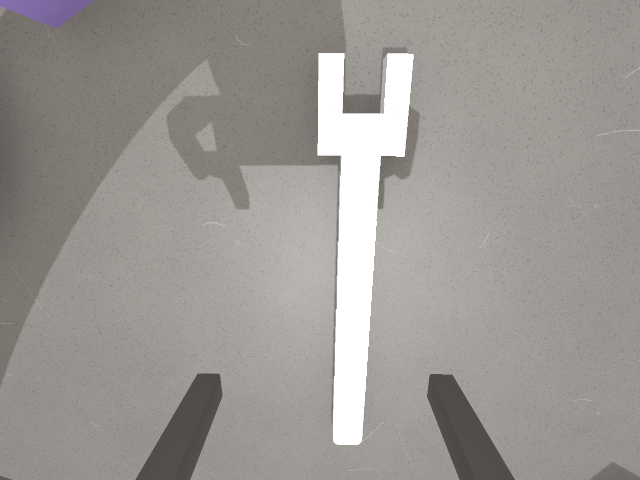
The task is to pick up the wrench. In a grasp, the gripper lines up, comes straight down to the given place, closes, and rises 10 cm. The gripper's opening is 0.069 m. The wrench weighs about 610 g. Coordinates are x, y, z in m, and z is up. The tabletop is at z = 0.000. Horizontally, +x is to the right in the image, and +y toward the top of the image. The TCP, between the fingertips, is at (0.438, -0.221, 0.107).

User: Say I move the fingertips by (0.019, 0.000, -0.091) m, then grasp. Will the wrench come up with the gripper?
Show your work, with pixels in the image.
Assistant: Open fingertips: (297, 273) and (413, 273)
Their height above the table: 0.016 m
Way in: clear.
Between the pads: nothing. They close 0.003 m short of it.
Answer: No

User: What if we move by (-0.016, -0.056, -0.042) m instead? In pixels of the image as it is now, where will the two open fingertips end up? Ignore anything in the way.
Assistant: (225, 414) and (360, 415)

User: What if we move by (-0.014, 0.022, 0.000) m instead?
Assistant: (169, 328) and (389, 328)

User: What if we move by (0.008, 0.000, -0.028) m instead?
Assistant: (261, 336) and (428, 336)

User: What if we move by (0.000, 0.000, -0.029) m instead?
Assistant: (242, 334) and (406, 334)

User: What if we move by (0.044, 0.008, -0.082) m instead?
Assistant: (341, 268) and (464, 268)

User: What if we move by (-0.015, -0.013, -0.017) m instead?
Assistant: (198, 380) and (373, 380)

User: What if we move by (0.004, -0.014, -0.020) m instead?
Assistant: (247, 377) and (418, 377)

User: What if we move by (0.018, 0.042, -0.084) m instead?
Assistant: (294, 207) and (423, 207)
